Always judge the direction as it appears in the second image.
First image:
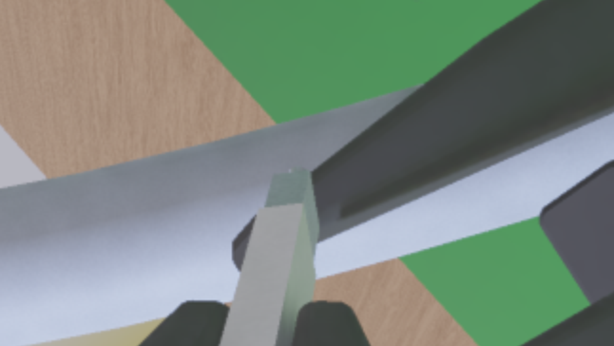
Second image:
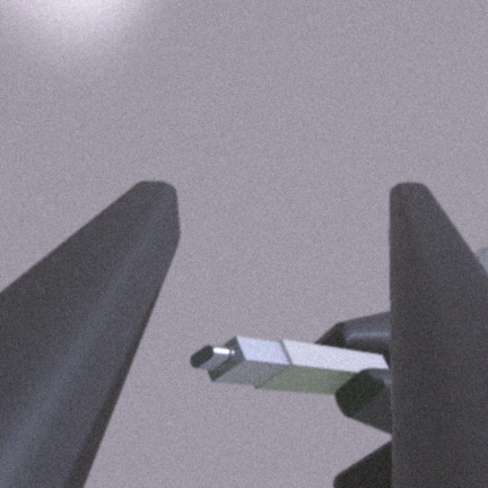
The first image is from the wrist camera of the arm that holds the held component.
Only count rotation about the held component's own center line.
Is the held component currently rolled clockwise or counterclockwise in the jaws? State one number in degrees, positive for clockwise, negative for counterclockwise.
8
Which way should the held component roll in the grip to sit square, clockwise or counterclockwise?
counterclockwise
